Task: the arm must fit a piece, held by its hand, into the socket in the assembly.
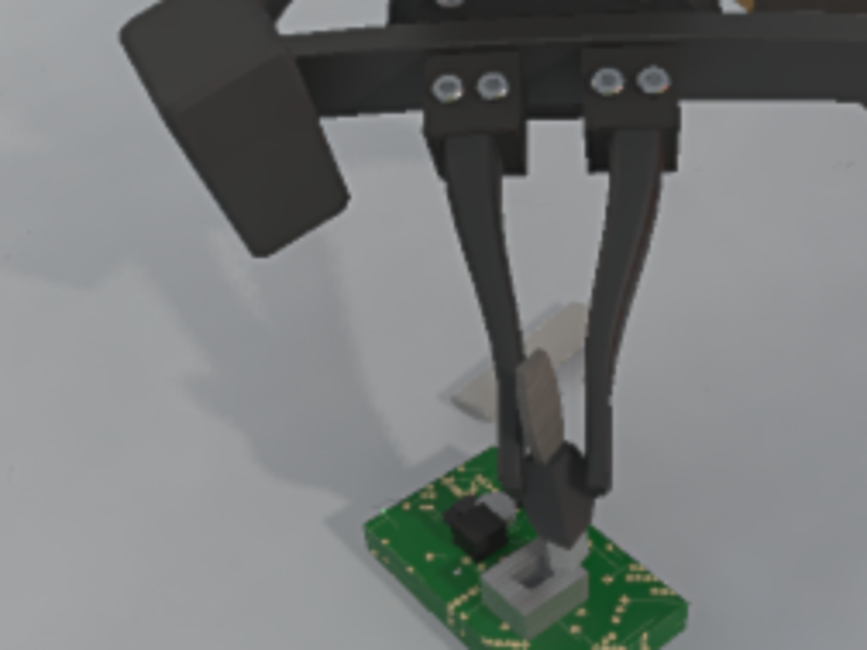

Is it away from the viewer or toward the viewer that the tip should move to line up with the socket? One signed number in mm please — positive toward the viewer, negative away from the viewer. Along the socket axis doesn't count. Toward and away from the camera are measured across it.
3.2

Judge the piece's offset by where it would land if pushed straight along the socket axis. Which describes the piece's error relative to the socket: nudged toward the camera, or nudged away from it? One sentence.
It's nudged away from the camera.

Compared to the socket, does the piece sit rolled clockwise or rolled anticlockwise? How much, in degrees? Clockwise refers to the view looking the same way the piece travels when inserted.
Hard to tell from this view: probably between 9 deg anticlockwise and 37 deg anticlockwise. I'd look again from closer, or from another side.

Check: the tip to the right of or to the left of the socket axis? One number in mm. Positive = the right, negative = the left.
6.9

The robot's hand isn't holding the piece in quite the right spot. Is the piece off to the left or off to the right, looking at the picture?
It's off to the right.

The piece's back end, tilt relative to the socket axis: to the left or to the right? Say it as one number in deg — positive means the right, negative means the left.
-8

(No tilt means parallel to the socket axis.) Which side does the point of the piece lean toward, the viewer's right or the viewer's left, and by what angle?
The viewer's right, 8°
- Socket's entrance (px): (534, 574)
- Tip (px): (572, 557)
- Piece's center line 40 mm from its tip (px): (536, 388)
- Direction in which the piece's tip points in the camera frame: [0.11, 0.68, 0.72]

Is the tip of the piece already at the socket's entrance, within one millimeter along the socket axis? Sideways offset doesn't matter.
Yes
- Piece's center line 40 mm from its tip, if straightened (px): (572, 388)
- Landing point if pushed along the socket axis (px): (572, 559)
